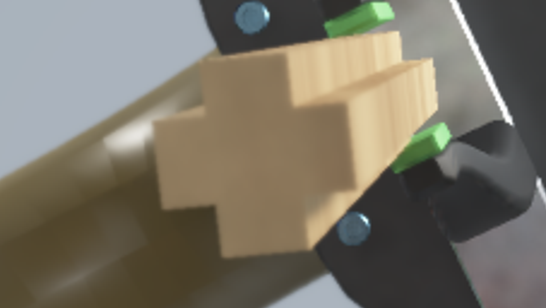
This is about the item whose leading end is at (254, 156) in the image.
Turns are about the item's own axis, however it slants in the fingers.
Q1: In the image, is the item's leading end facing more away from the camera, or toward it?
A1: Toward
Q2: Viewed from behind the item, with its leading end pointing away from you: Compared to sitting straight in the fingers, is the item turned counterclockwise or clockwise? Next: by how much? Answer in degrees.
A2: Counterclockwise, 20°
